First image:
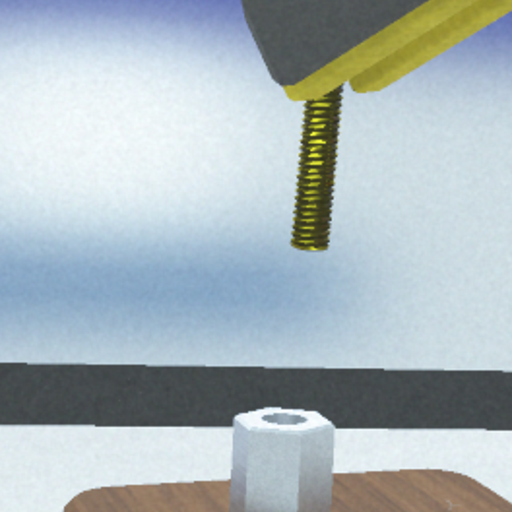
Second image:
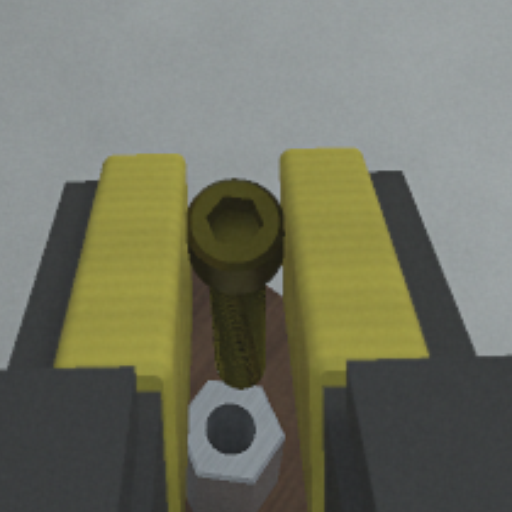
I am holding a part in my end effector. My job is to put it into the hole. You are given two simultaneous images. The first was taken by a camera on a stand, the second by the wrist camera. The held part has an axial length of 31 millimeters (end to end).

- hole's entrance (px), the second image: (230,428)
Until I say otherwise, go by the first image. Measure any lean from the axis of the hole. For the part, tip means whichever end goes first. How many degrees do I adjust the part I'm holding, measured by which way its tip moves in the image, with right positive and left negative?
2°
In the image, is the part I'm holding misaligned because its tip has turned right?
No
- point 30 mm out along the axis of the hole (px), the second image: (242,300)
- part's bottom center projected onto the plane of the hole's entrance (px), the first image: (300,421)
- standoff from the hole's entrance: 21 mm
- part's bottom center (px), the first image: (309,246)
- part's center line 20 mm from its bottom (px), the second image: (237,280)
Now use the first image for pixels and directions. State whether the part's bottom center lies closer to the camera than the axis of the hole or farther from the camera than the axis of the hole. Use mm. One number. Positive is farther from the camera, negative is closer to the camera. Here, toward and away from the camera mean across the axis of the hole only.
-1
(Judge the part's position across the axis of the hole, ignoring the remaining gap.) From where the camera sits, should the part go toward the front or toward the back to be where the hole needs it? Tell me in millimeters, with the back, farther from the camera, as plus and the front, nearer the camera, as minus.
+1 mm
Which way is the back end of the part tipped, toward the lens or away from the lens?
Toward the lens
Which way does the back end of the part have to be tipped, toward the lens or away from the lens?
Away from the lens
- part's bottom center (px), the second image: (240,365)
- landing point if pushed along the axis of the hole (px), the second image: (232,449)
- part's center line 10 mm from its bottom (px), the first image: (317,166)
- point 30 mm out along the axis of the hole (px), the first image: (297,174)
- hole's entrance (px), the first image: (284,418)
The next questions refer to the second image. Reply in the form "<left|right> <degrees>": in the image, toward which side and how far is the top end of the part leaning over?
left 3
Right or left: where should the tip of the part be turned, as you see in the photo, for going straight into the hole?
left
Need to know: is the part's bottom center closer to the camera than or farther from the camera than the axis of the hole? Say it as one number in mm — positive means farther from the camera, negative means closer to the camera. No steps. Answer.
-2
